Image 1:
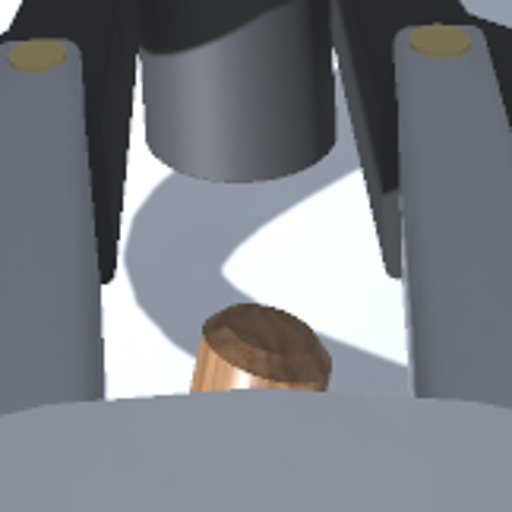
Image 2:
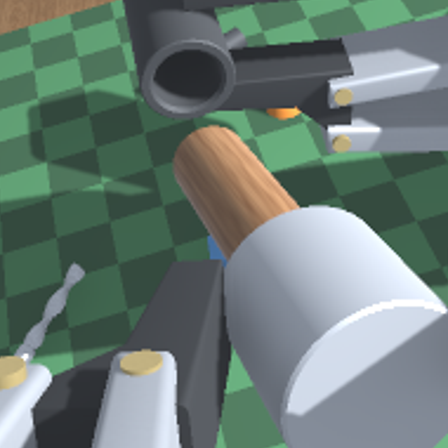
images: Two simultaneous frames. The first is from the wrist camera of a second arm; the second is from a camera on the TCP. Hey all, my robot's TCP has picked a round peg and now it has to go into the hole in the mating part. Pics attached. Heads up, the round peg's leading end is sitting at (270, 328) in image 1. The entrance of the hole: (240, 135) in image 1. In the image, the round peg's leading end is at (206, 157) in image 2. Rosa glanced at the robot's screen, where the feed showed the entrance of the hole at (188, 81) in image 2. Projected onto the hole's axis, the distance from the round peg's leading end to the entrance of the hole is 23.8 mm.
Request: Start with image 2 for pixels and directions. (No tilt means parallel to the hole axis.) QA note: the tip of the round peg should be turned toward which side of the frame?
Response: Right
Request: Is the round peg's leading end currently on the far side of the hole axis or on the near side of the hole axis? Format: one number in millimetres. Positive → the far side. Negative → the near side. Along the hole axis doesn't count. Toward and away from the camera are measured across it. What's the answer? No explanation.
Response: 2.0
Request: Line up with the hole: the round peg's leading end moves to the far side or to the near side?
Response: near side
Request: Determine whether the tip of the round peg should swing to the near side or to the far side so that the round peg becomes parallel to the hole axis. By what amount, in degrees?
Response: 14° to the near side
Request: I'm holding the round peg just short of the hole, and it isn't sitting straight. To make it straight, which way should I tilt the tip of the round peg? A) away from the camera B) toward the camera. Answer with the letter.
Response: B
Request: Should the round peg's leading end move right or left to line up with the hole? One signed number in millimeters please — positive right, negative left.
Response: 0.5
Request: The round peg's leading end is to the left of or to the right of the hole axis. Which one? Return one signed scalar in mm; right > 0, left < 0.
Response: -0.5
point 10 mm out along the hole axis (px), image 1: (245, 218)
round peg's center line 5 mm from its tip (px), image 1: (261, 370)
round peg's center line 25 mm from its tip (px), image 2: (248, 213)
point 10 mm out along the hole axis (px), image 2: (195, 108)
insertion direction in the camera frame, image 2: [-0.17, -0.60, 0.78]
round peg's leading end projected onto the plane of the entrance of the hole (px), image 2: (188, 89)
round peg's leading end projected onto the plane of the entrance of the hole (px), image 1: (258, 134)
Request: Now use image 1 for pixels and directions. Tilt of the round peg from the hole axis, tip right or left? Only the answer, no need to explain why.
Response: right
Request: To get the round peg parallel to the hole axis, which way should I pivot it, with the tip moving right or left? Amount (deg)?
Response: 15° left
